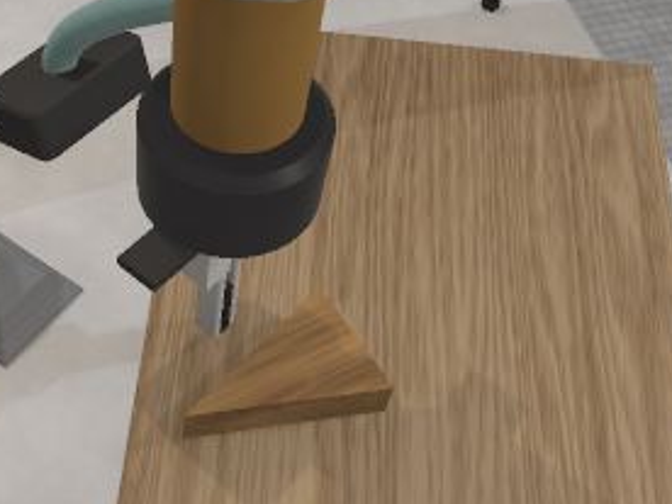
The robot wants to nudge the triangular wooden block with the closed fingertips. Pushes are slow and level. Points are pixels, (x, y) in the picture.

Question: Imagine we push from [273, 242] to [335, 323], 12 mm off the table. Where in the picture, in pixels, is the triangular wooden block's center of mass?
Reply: [297, 374]

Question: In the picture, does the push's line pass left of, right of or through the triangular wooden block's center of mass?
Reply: Right of it

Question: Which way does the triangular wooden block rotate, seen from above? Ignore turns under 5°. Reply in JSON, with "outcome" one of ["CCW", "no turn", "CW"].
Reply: {"outcome": "CW"}
